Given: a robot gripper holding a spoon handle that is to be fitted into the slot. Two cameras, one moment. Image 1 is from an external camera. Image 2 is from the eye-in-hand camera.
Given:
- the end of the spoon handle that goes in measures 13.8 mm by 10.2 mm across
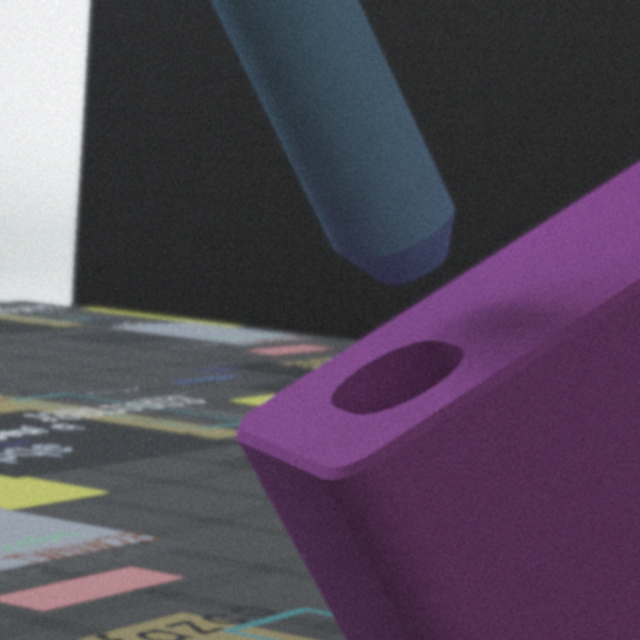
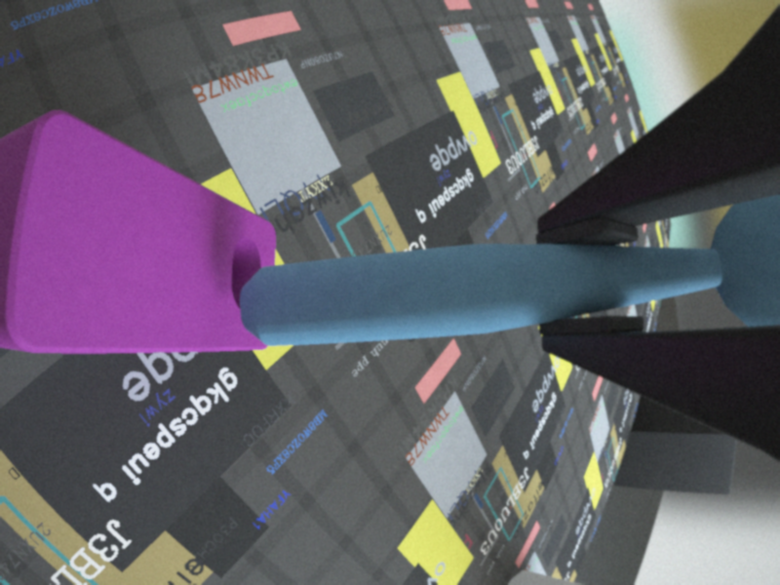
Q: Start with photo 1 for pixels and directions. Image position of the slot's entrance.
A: (396,376)
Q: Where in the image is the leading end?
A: (411,265)
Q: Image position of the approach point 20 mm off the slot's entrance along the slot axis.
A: (295,181)
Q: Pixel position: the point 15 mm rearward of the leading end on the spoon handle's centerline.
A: (342,122)
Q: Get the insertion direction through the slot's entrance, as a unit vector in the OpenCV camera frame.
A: [0.46, 0.84, 0.30]
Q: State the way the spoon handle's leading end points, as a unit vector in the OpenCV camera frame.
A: [0.44, 0.83, 0.35]
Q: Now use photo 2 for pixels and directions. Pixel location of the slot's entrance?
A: (247,274)
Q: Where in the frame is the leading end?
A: (249,307)
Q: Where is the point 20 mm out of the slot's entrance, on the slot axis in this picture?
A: (340,271)
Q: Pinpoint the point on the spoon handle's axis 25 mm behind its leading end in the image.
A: (386,296)
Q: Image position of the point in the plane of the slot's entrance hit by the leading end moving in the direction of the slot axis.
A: (222,307)
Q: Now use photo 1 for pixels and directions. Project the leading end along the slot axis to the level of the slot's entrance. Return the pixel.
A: (438,318)
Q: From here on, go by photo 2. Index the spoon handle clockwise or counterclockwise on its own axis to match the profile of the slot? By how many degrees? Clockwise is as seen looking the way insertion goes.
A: 0 deg
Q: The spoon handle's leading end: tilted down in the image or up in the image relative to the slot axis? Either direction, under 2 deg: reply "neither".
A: down
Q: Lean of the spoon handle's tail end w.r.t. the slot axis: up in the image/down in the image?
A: up
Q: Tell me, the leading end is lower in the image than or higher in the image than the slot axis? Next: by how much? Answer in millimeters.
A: 6 mm lower
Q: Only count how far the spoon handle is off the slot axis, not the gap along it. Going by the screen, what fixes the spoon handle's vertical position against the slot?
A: Bring it higher
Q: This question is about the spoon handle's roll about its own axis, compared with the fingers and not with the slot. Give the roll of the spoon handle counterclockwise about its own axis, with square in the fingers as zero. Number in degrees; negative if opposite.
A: 0
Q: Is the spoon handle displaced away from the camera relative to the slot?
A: No
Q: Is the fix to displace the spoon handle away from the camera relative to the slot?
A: Yes
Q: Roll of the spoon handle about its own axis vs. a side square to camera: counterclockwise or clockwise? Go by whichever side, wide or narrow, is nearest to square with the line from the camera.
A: clockwise
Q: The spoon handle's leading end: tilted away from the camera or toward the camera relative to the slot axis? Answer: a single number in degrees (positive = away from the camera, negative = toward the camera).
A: 0
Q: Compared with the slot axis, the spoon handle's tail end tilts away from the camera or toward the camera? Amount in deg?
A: 0 deg
